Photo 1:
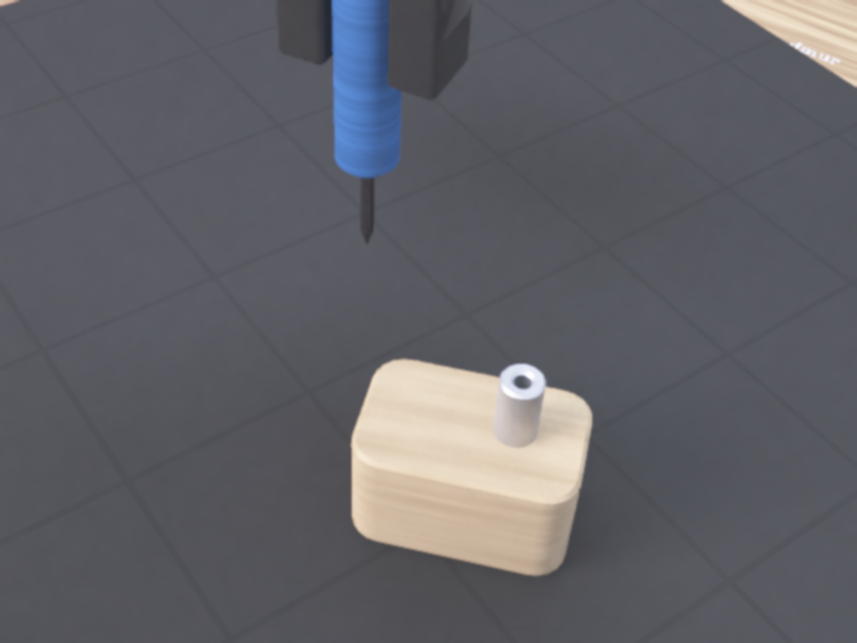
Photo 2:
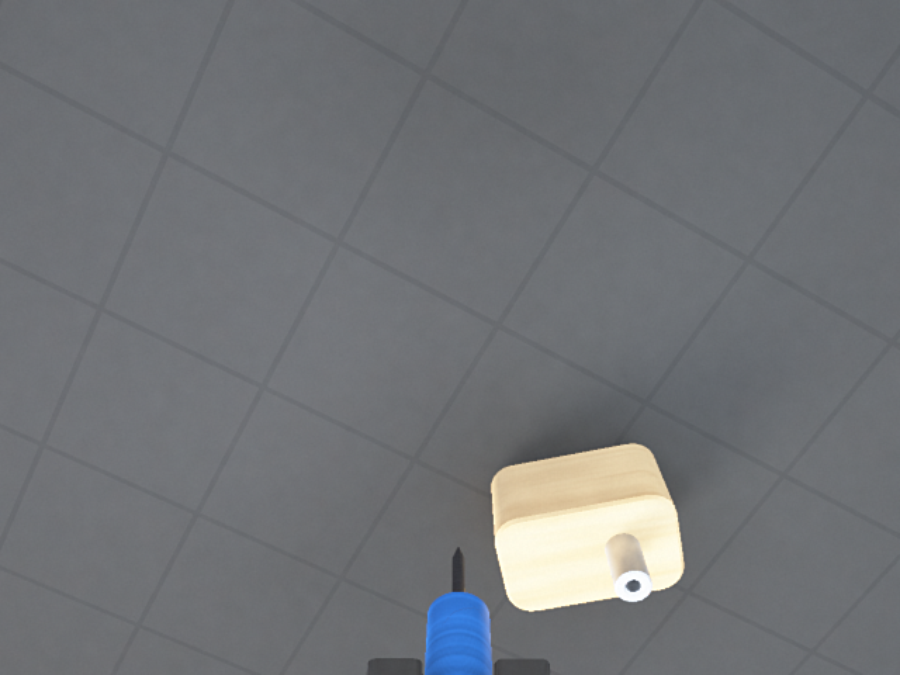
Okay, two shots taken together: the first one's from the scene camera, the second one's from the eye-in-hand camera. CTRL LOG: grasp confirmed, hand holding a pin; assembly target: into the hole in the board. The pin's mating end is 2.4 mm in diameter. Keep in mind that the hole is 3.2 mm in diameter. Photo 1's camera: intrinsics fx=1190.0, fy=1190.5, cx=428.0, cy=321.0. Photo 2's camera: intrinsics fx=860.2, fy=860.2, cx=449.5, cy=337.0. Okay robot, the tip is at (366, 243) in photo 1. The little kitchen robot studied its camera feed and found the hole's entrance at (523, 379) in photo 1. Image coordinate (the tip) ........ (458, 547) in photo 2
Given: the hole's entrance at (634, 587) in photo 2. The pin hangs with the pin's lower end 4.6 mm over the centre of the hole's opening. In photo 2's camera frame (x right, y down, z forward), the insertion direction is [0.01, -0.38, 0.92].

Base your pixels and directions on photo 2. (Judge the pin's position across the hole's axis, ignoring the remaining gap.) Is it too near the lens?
Yes
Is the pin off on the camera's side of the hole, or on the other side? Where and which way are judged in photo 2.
the camera's side
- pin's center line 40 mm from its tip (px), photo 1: (368, 54)
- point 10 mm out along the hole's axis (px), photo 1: (529, 339)
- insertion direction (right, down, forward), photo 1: [-0.04, 0.69, 0.72]
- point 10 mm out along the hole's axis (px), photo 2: (643, 620)
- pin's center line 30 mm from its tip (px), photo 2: (458, 658)
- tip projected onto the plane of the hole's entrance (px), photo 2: (458, 534)
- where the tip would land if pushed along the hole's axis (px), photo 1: (366, 262)
